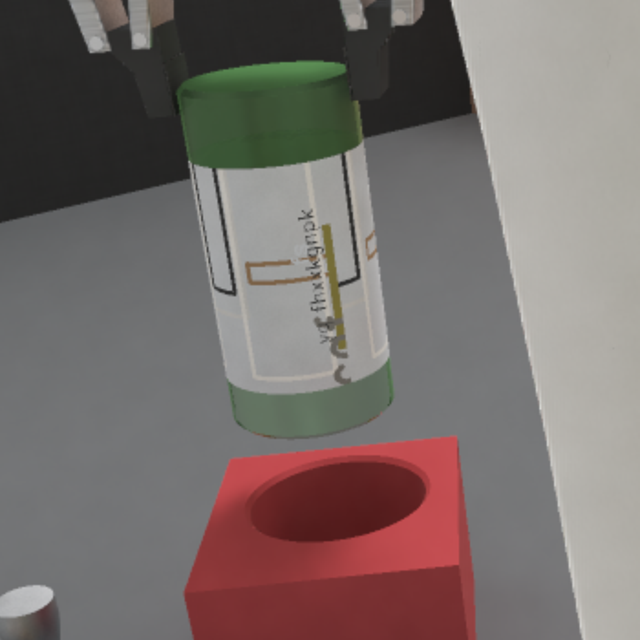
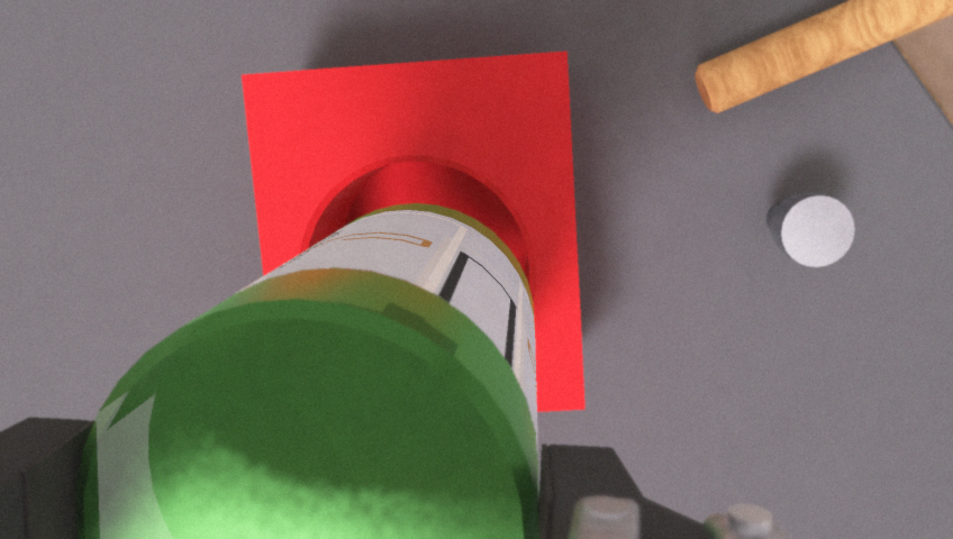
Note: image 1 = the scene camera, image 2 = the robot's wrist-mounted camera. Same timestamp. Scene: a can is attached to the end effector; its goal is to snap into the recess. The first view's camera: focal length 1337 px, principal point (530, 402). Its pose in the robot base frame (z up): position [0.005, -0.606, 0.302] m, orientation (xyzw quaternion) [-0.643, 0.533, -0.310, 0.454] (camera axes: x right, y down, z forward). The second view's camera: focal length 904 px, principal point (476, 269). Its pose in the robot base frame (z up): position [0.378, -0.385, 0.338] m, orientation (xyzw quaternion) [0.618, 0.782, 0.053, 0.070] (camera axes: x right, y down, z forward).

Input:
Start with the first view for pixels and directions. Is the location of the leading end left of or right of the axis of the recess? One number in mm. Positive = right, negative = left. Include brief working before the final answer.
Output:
Leading end at (314, 407), recess at (337, 495)
Gap along the axis ≈ 35.8 mm
Pushed straight in, it lands at (328, 490)
Its miss has a component of 8.5 px left
Scale that way ≈ 2.59 px/mm
Offset = 8.5 / 2.59 = 3.3 mm
Final answer: -3.3

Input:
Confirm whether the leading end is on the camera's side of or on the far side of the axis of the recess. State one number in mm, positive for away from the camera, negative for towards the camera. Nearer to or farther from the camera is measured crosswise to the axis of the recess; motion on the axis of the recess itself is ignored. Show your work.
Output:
Leading end at (314, 407), recess at (337, 495)
Gap along the axis ≈ 35.8 mm
Pushed straight in, it lands at (328, 490)
Its miss has a component of 6.5 px away from the camera
Scale that way ≈ 1.12 px/mm
Offset = 6.5 / 1.12 = 5.8 mm
Final answer: 5.8
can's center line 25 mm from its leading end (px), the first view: (305, 346)
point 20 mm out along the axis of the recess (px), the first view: (330, 449)
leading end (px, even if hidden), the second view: (418, 317)
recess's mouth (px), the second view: (416, 275)
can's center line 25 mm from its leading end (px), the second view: (405, 341)
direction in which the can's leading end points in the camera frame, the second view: [0.06, -0.17, 0.98]
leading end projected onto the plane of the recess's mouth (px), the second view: (431, 291)
